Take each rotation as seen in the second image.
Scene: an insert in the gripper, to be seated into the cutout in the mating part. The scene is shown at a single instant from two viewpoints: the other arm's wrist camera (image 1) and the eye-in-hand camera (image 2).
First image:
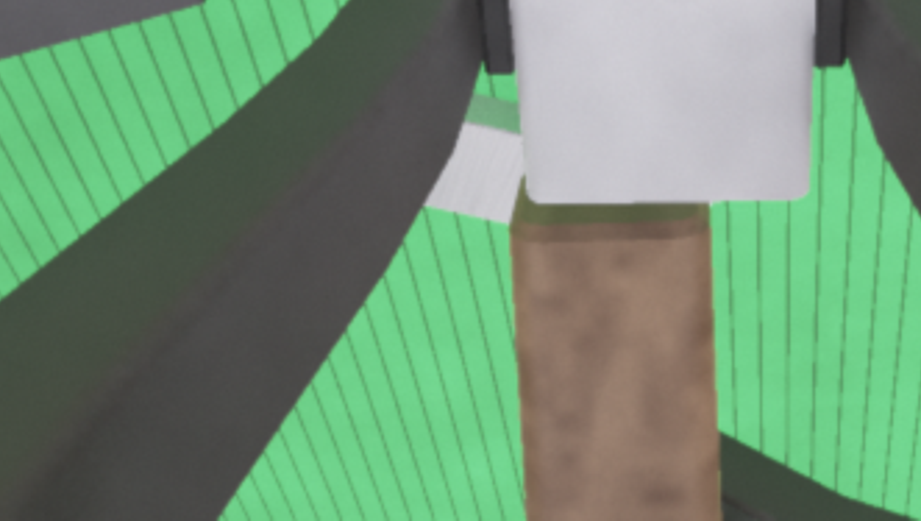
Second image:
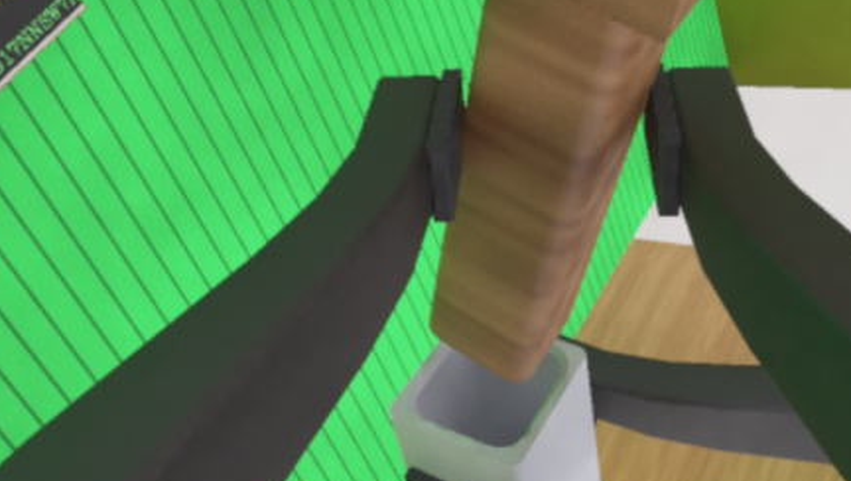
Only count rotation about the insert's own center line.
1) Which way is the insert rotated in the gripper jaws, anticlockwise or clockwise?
Clockwise
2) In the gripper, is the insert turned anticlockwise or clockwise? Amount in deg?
Clockwise, 29.4 deg
